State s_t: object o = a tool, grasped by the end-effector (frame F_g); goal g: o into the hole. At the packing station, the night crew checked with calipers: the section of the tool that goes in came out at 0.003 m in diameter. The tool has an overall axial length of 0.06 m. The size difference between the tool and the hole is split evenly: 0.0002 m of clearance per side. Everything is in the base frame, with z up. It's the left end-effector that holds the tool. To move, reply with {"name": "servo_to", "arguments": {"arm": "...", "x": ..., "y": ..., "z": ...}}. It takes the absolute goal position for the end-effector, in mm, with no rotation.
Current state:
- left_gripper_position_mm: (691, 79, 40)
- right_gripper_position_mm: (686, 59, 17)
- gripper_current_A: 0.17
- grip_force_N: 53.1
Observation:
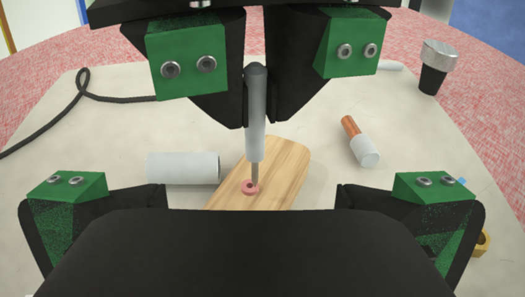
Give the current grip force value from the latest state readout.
53.1 N
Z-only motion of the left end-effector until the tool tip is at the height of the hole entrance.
{"name": "servo_to", "arguments": {"arm": "left", "x": 691, "y": 79, "z": 35}}
